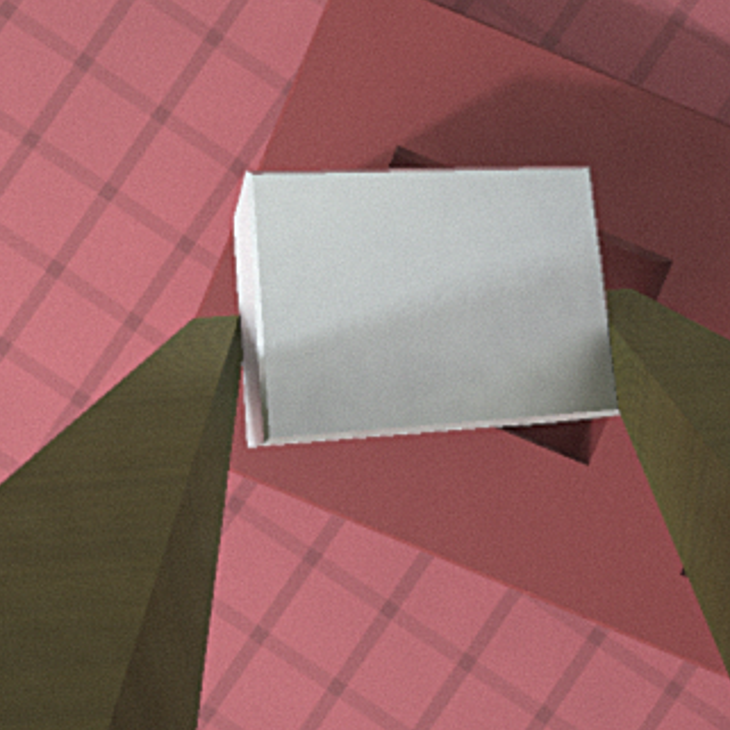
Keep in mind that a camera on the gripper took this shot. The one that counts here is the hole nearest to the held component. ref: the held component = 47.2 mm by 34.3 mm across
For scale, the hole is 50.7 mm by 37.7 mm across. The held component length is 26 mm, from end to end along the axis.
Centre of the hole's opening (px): (492, 305)
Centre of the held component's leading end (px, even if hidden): (392, 323)
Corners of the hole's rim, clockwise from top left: (397, 144), (673, 260), (588, 466), (311, 351)
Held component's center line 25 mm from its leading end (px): (436, 296)
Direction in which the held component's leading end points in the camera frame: [-0.21, 0.17, 0.96]
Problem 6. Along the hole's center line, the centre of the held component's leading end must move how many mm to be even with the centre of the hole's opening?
Unclear when looking along the axis: about 0 to 17 mm. A look from the side would help.
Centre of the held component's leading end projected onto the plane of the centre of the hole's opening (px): (390, 322)
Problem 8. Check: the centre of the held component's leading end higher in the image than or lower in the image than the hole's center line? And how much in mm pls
Lower, 2.8 mm
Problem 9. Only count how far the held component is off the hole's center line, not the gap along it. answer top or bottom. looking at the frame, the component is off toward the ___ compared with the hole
bottom
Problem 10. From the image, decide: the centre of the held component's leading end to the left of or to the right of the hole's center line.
Left
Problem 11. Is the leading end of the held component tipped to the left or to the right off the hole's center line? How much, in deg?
Left, 12°
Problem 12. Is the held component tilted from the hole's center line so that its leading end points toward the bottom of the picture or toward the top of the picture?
Down
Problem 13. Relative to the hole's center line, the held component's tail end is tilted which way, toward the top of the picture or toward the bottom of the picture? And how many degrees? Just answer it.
Up, 9°
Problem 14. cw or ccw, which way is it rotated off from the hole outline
ccw
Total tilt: 15°
